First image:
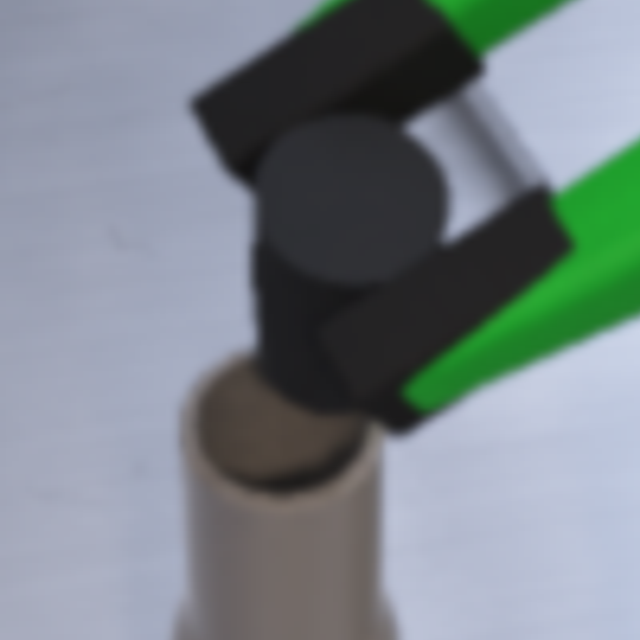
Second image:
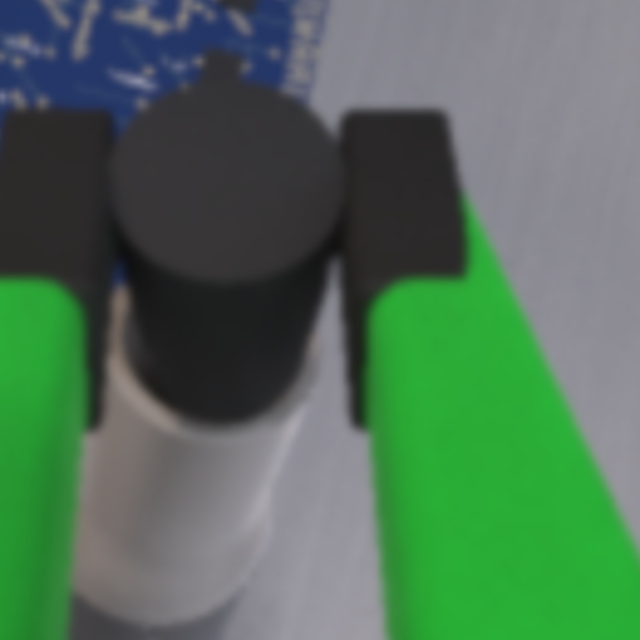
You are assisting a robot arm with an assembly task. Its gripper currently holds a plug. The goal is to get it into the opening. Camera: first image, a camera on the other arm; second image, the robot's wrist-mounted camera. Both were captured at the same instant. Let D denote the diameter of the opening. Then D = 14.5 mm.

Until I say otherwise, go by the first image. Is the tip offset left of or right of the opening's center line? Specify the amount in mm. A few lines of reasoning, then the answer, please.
Tip at [329, 352], opening at [282, 422]
Gap along the axis ≈ 7.0 mm
Pushed straight in, it lands at [329, 404]
Its miss has a component of 47.6 px right
Scale that way ≈ 12.17 px/mm
Offset = 47.6 / 12.17 = 3.9 mm
=> right, 3.9 mm
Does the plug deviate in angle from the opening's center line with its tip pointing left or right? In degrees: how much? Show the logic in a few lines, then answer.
Tip at [329, 352]
20 mm back along its center line: [348, 224]
If it were straight, that would be at [329, 195]
The difference has a component of 18.6 px right
At about 13.03 px/mm, that's 18.6 / 13.03 = 1.4 mm
Its tail end leans asin(1.4 / 20) = 4° that way, so its tip points left
=> left, 4°
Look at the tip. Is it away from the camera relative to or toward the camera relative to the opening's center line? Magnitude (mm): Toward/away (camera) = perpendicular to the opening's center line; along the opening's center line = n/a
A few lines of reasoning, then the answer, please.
The first image: tip at [329, 352], opening at [282, 422]
The second image: tip at [226, 347], opening at [214, 339]
Let g be the gap along the axis, d the offset away from the first image's camera, and s the offset to the right in the first image
s ≈ 3.9 mm
In the first image it looks 5.5 mm out along the axis: 0.59 g + 0.81 d - 0.01 s = 5.5
In the second image it looks 1.0 mm across the axis (right is positive): 0.98 d - 0.17 s = 1.0
Solving: g = 7.1 mm, d = 1.7 mm
=> away, 1.7 mm
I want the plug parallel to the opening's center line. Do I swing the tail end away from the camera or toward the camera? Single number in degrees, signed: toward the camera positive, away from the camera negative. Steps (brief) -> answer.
If it were straight, the plug would be seen about 37° from end-on
It's seen about 30° from end-on
Its tail end leans 37 - 30 = 7° toward the camera, so its tip points away from the camera
=> -7
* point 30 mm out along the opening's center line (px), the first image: [278, 188]
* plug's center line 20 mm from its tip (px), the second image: [227, 209]
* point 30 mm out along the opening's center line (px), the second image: [283, 130]
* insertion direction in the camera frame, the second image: [-0.20, 0.51, 0.83]
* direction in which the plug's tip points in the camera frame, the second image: [-0.05, 0.52, 0.86]
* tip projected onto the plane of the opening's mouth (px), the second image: [212, 389]
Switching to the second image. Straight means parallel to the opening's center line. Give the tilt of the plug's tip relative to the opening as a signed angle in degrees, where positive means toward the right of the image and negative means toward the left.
+8°
